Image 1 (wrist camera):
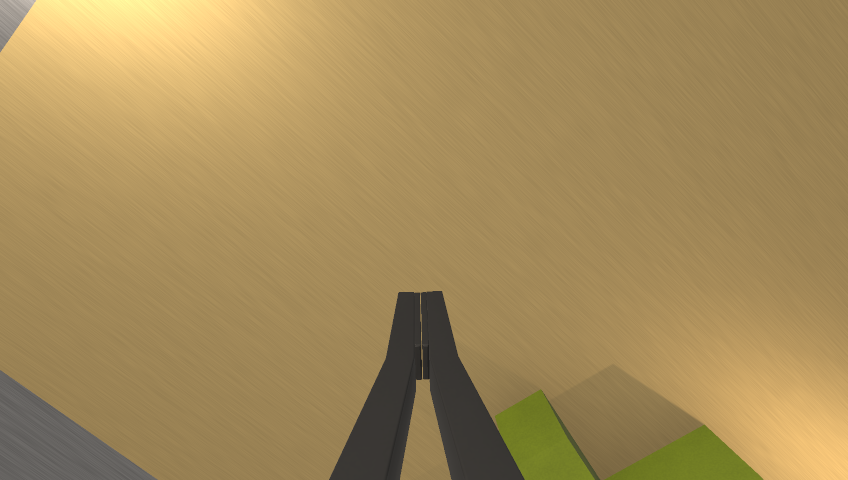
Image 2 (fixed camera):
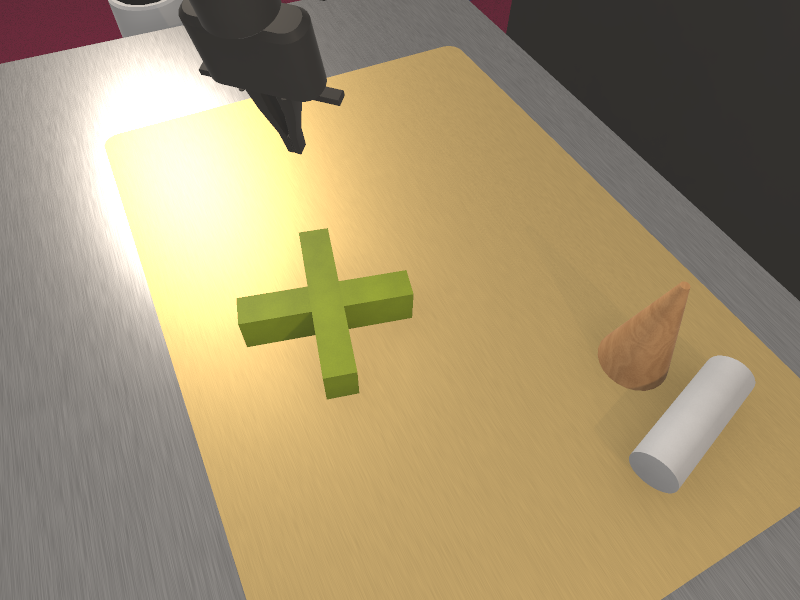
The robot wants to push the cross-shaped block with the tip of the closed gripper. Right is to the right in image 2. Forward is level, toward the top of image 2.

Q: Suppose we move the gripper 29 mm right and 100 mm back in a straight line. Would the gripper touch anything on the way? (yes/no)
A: no
